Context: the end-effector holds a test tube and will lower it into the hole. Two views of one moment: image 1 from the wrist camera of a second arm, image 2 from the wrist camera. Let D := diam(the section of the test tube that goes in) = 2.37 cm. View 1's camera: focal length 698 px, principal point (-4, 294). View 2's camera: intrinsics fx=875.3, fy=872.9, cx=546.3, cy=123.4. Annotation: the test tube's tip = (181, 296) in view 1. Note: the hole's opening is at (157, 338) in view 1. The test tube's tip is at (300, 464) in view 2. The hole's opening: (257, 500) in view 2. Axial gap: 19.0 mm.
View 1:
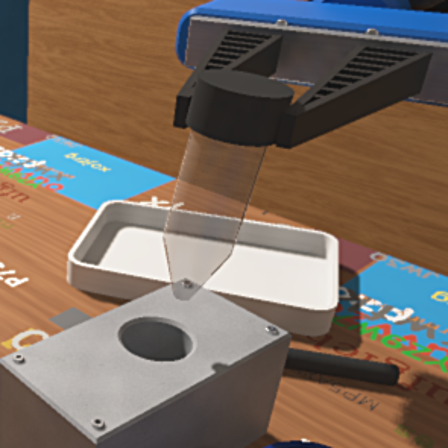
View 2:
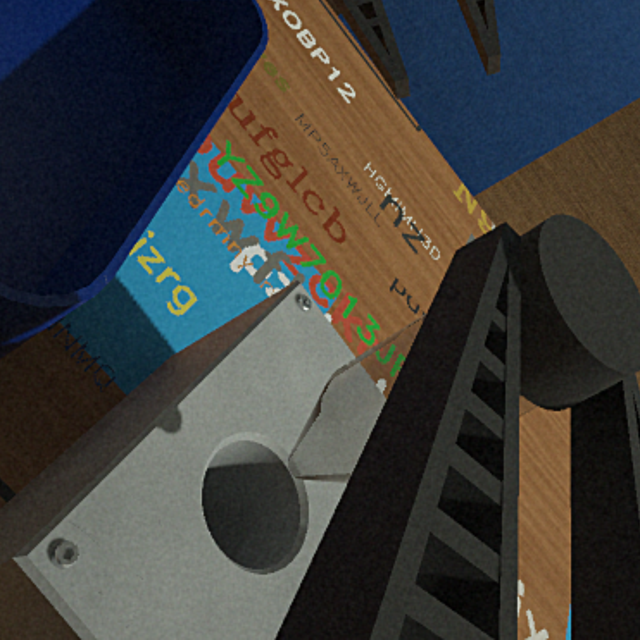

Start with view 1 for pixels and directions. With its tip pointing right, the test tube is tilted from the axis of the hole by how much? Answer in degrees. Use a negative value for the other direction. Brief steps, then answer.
Tip at (181, 296)
50 mm back along its center line: (220, 165)
If it were straight, that would be at (202, 164)
The difference has a component of 18.9 px right
At about 3.25 px/mm, that's 18.9 / 3.25 = 5.8 mm
Its tail end leans asin(5.8 / 50) = 7° that way, so its tip points left
Final answer: -7
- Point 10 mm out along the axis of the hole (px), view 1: (160, 315)
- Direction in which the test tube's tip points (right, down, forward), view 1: [-0.11, 0.84, 0.53]
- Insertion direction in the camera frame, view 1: [0.01, 0.85, 0.53]
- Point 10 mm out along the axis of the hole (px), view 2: (292, 482)
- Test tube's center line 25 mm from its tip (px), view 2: (385, 414)
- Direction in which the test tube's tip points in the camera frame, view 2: [-0.75, 0.53, 0.41]
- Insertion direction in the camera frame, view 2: [-0.81, 0.50, 0.31]
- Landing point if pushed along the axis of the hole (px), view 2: (233, 498)
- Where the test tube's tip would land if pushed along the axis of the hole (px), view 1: (174, 339)
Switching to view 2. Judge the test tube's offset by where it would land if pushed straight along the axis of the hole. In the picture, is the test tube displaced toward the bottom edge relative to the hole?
No
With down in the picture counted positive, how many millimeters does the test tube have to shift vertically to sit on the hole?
2.5 mm
